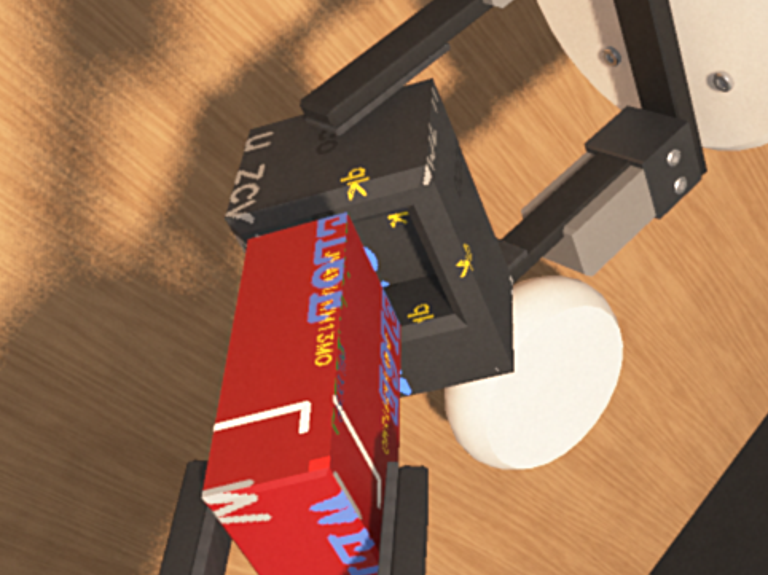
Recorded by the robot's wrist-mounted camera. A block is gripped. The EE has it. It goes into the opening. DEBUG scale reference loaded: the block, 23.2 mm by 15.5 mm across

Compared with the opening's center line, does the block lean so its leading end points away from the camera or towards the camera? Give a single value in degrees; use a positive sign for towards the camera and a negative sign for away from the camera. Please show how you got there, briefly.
Leading end at (327,281)
30 mm back along its center line: (314,425)
If it were straight, that would be at (303,428)
The difference has a component of 3.8 px towards the camera
At about 5.06 px/mm, that's 3.8 / 5.06 = 0.8 mm
Its rear end leans asin(0.8 / 30) = 2° that way, so its leading end points away from the camera
So: -2

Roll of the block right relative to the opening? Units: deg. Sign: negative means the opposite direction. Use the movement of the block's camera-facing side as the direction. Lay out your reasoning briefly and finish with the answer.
Across its leading end, its midline runs from (283,293) to (371,270)
Matched to the opening, that would run from (284,294) to (371,269)
So it's rolled about 1° right
So: 1

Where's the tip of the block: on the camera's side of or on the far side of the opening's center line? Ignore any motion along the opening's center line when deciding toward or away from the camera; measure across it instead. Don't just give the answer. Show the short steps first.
Leading end at (327,281), opening at (385,282)
Gap along the axis ≈ 19.4 mm
Pushed straight in, it lands at (339,205)
Its miss has a component of 69.8 px towards the camera
Scale that way ≈ 4.58 px/mm
Offset = 69.8 / 4.58 = 15.2 mm
So: Camera's side

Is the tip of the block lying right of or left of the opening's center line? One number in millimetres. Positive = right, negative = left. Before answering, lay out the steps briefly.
Leading end at (327,281), opening at (385,282)
Gap along the axis ≈ 19.4 mm
Pushed straight in, it lands at (339,205)
Its miss has a component of 55.3 px left
Scale that way ≈ 5.92 px/mm
Offset = 55.3 / 5.92 = 9.3 mm
So: -9.3

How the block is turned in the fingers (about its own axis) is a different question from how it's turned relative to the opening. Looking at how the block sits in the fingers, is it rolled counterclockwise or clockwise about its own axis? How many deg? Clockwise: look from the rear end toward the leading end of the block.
18° counterclockwise

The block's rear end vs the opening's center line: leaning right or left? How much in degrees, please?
3° right

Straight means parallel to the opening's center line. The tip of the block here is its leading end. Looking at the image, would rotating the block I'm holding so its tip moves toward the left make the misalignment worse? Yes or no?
Yes
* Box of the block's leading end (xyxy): [254, 214, 395, 343]
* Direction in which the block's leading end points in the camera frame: [-0.05, -0.65, 0.75]
